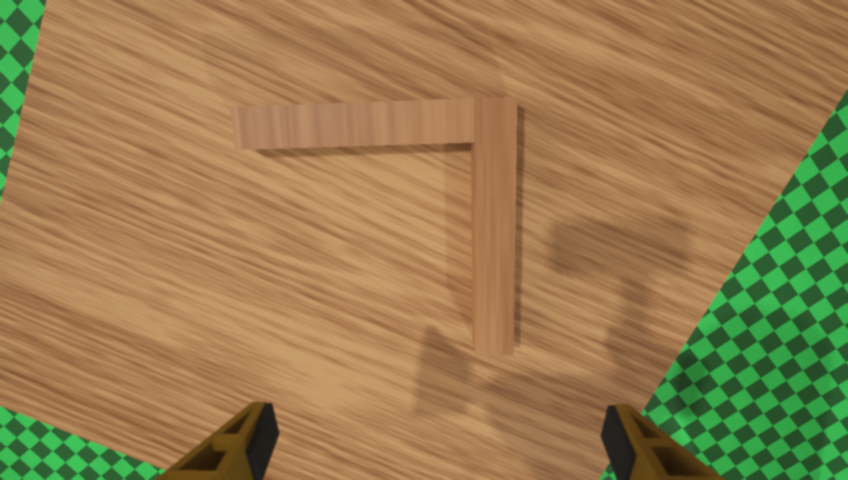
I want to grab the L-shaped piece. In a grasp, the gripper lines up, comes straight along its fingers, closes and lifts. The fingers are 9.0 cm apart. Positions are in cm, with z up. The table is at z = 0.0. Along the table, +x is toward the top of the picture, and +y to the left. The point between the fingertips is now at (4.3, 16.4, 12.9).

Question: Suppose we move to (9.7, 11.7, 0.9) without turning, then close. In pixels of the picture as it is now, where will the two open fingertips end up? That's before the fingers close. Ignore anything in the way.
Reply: (441, 181) and (620, 180)

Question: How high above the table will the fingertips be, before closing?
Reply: 0.9 cm

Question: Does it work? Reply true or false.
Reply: true

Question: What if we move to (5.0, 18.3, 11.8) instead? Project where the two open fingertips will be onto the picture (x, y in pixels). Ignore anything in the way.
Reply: (222, 374) and (525, 375)
